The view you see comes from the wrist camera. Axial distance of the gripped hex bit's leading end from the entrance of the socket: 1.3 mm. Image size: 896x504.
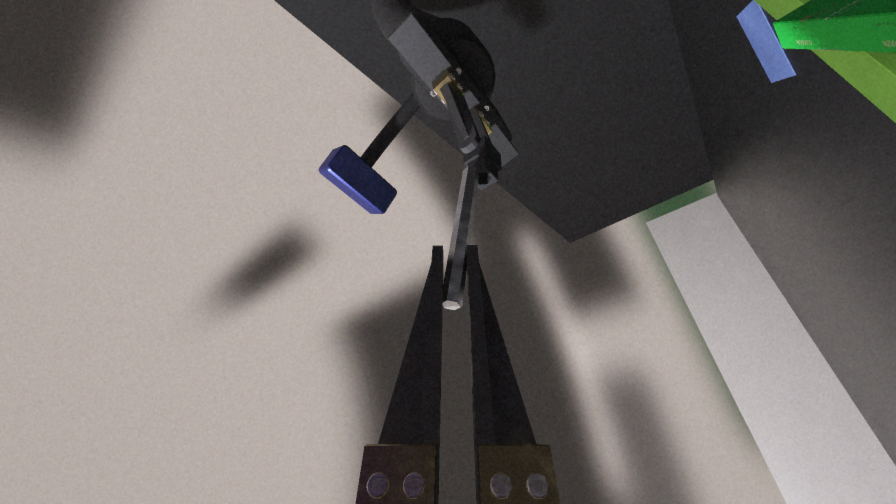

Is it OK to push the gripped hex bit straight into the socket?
No. Tilt the gripped hex bit's tail end 5 degrees to the right and 3 degrees nearer to the camera, pivoting on its leading end. Twist it 18 degrees anticlockwise, as seen from its tail end. Move the gripped hex bit 6 mm to the right and 5 mm further from the camera. Then push it straight in.
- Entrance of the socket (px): (482, 178)
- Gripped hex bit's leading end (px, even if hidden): (471, 171)
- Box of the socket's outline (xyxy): [474, 172, 490, 184]
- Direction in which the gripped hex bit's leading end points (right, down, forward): [0.14, -0.77, 0.62]
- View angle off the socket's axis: 37 degrees
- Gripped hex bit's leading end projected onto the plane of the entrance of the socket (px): (471, 170)
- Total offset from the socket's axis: 8 mm
